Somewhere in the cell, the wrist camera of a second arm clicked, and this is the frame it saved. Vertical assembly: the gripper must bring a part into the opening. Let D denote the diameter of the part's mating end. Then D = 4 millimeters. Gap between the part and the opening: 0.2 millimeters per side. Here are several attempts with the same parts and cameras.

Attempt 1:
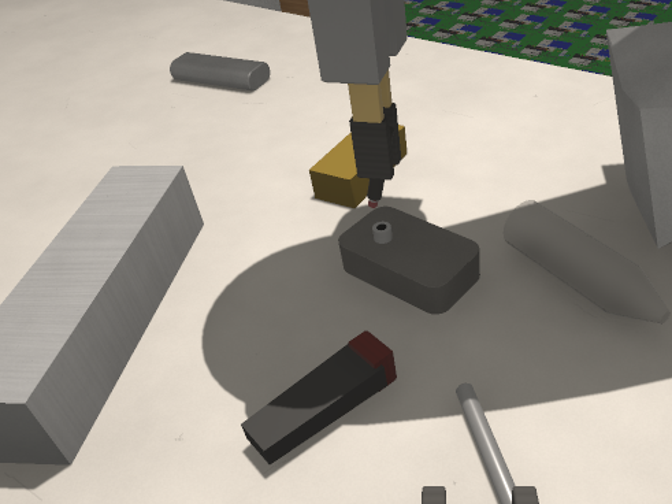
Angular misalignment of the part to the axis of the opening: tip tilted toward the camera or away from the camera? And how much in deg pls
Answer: 6° away
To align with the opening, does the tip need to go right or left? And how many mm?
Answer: 2.4 mm right
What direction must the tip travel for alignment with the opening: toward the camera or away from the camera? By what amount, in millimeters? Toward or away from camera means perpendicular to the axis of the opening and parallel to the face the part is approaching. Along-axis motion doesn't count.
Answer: 1.8 mm toward
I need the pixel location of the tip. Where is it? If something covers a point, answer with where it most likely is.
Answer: (372, 205)
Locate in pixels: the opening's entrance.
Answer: (381, 227)
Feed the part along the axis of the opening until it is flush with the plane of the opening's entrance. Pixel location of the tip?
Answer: (375, 225)
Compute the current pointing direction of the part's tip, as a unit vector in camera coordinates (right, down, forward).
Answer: [-0.20, 0.70, 0.69]

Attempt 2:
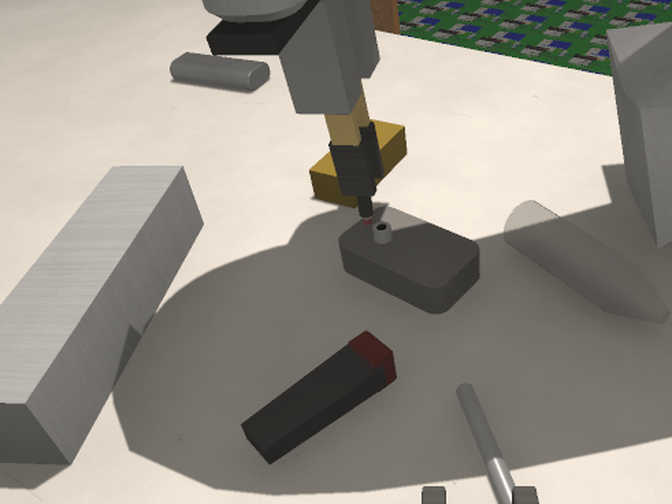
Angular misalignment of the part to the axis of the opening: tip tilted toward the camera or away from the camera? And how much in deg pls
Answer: 0°
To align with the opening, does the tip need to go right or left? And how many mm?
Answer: 5.6 mm right
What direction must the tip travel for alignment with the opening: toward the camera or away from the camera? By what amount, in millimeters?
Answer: 4.3 mm toward
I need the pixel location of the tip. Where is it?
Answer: (367, 222)
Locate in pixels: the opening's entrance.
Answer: (381, 227)
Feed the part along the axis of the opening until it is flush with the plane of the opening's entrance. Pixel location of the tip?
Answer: (367, 223)
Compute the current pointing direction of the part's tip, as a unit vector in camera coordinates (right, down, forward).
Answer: [0.04, 0.76, 0.64]

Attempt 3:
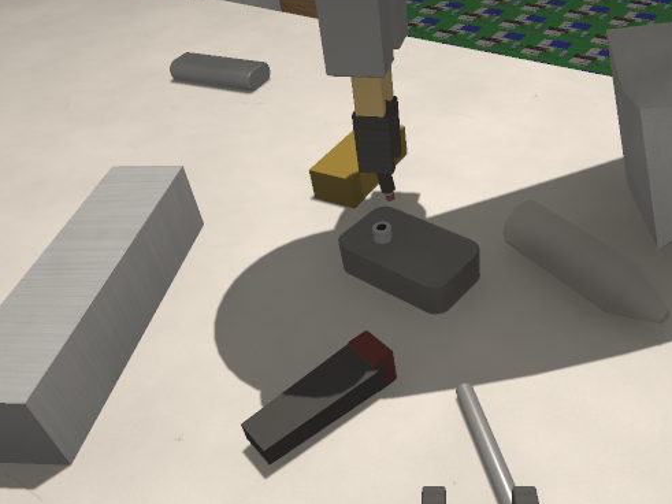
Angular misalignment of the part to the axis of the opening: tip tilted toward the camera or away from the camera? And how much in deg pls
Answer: 3° away
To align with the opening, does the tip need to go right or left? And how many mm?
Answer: 5.4 mm left
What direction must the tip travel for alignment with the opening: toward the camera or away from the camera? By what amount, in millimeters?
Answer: 4.8 mm toward
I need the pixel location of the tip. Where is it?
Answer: (390, 198)
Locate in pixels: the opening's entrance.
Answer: (381, 227)
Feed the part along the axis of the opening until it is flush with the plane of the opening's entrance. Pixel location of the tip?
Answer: (393, 218)
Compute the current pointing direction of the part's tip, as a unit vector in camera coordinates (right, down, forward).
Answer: [0.16, 0.70, 0.70]

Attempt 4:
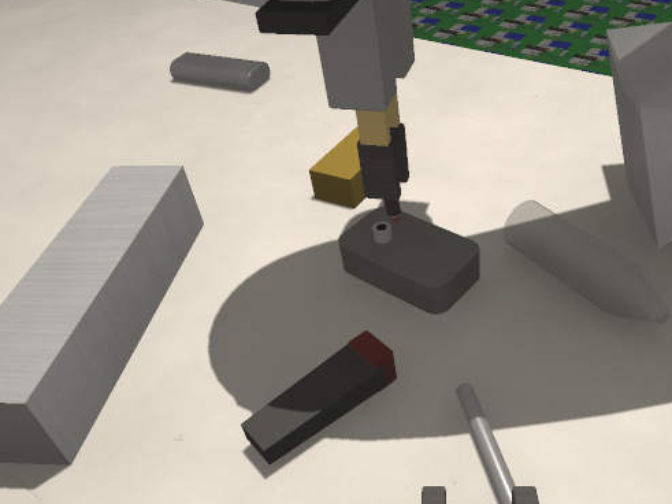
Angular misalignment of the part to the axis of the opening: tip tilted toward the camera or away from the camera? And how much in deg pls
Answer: 7° away
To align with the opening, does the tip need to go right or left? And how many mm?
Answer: 6.3 mm left
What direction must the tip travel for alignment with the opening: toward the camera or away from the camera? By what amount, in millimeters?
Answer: 1.4 mm toward
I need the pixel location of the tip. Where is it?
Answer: (395, 219)
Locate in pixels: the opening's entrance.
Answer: (381, 227)
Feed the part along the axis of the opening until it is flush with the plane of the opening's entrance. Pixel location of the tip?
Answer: (396, 223)
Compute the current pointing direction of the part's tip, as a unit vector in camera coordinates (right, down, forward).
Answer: [0.12, 0.66, 0.74]

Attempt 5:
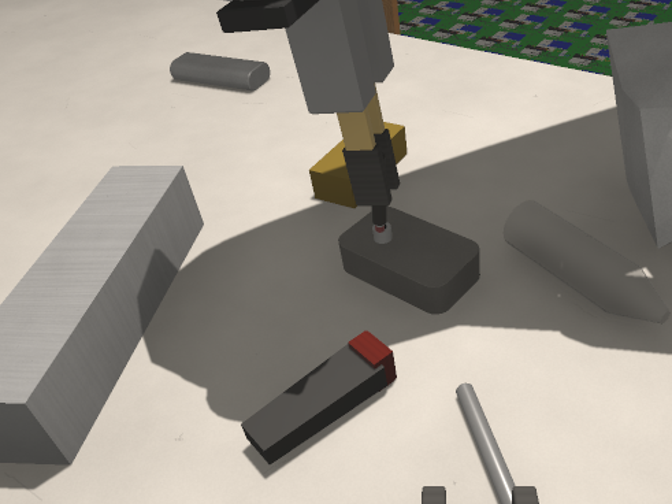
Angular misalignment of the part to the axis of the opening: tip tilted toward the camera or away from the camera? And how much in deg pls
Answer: 5° away
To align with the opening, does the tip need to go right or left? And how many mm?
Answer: 0.9 mm right
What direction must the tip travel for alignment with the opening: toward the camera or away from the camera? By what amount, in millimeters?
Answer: 2.0 mm away
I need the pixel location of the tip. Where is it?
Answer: (379, 229)
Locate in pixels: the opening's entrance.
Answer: (381, 227)
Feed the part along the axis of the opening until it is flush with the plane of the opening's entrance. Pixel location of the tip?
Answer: (380, 230)
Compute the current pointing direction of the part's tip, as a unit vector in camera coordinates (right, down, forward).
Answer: [-0.03, 0.71, 0.70]

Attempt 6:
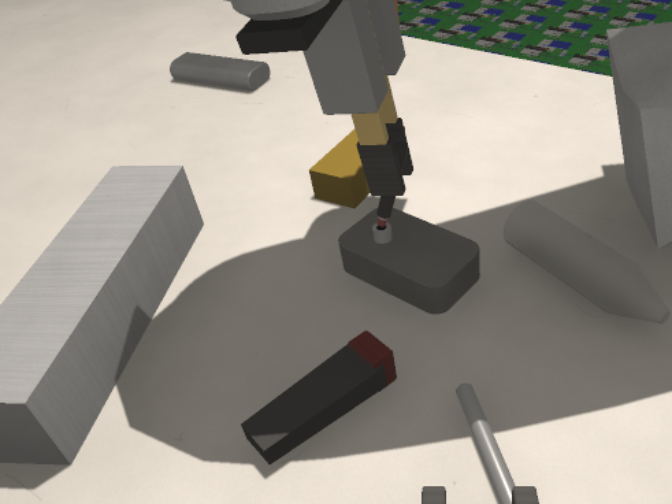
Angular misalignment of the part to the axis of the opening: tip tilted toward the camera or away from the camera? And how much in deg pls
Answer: 3° toward
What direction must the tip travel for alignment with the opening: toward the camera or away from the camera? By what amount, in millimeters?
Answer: 1.3 mm toward
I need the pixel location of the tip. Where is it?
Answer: (381, 223)
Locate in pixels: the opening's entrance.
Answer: (381, 227)
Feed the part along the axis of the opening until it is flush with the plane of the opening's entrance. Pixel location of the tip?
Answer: (381, 225)
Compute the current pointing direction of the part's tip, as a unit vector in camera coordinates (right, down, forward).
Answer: [-0.25, 0.80, 0.55]

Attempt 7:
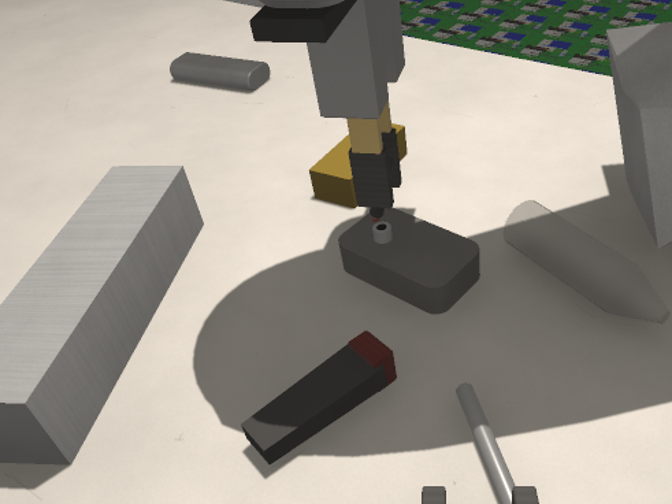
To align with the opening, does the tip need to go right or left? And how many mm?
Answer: 2.1 mm right
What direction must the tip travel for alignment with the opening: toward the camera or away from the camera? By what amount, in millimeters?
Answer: 2.0 mm toward
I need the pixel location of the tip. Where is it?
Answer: (375, 219)
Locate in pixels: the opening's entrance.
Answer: (381, 227)
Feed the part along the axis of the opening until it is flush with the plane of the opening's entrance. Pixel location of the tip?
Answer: (376, 225)
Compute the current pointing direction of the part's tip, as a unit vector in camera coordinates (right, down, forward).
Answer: [-0.18, 0.52, 0.83]
